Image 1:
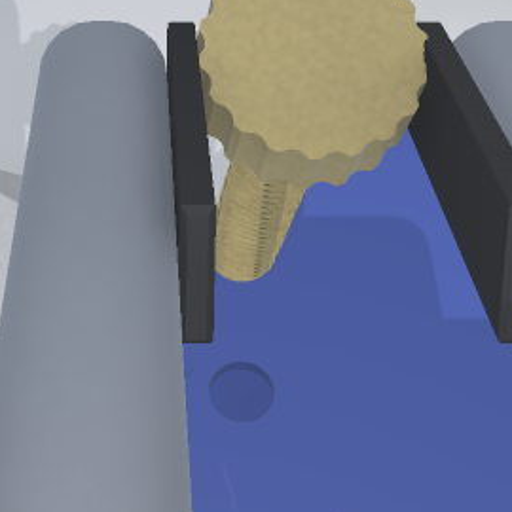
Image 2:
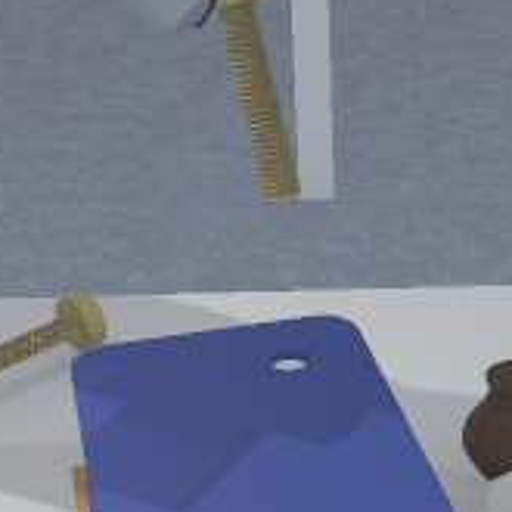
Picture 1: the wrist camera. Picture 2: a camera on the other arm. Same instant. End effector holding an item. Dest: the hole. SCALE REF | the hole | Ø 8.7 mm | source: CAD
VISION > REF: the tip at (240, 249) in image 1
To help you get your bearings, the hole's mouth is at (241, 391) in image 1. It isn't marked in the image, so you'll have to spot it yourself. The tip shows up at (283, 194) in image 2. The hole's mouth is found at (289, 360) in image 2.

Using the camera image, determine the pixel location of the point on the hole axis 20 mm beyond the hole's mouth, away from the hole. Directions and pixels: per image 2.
(285, 283)
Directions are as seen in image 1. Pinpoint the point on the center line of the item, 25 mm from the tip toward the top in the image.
(270, 168)
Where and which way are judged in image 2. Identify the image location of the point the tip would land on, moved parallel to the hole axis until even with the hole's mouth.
(291, 354)
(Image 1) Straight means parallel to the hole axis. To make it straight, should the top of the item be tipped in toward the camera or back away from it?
It should be tipped 10 degrees back away from the camera.
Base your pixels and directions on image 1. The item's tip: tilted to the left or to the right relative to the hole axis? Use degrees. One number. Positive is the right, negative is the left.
-5
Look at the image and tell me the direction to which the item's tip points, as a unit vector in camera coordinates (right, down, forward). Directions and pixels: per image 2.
[0.18, 0.87, 0.46]
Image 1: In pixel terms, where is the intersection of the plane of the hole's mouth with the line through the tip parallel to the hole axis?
(223, 396)
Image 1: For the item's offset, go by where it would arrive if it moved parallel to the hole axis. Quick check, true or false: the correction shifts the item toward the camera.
False
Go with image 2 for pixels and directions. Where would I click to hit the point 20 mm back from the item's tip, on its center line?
(262, 108)
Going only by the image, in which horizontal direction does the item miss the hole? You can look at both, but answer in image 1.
Leftward
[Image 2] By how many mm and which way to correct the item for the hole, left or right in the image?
0.7 mm left
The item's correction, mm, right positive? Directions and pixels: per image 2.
-0.7 mm
